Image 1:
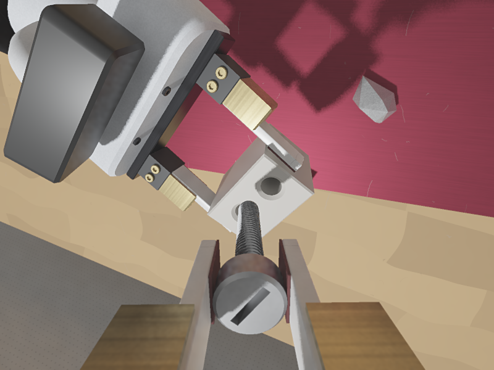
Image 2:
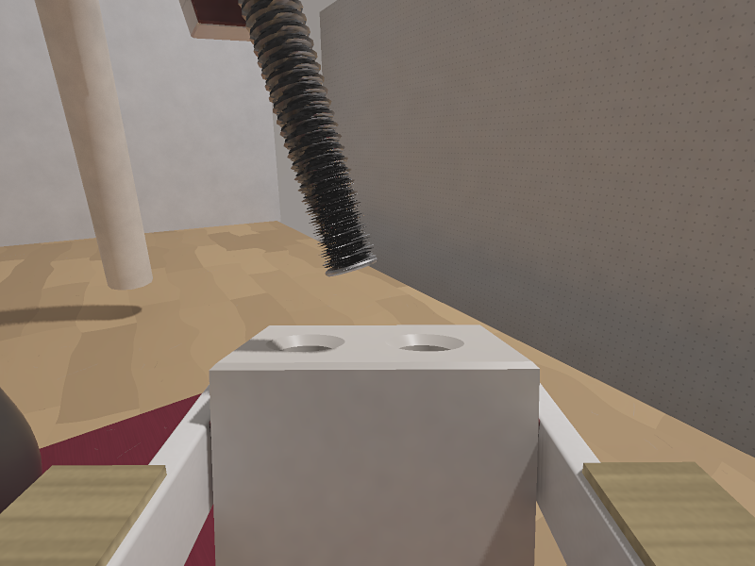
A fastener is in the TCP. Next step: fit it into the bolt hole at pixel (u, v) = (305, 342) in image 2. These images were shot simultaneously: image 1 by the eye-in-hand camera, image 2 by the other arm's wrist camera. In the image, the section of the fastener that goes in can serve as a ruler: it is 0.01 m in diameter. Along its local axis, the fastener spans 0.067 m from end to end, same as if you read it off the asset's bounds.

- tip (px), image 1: [248, 209]
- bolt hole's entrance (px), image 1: [270, 188]
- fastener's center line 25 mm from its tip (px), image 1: [249, 231]
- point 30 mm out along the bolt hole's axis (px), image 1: [267, 225]
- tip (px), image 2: [352, 268]
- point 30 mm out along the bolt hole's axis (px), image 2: [303, 184]
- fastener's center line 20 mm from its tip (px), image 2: [317, 157]
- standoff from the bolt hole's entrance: 14 mm
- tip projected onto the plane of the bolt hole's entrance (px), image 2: [352, 348]
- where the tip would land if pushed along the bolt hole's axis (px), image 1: [252, 193]
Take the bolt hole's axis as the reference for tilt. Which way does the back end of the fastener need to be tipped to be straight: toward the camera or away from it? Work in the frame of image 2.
The back end needs to be tipped away from the camera.
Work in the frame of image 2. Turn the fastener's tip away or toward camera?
toward
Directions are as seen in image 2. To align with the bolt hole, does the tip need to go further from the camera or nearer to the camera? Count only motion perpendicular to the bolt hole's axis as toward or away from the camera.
further
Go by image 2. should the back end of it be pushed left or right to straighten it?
right
